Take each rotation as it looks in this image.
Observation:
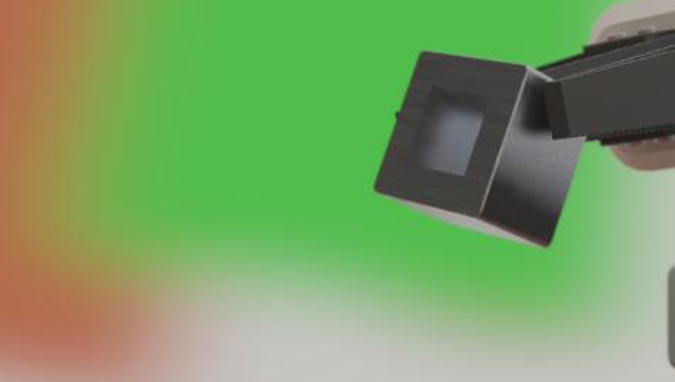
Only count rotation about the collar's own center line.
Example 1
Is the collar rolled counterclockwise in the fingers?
No
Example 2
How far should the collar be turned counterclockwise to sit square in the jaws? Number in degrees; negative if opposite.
16
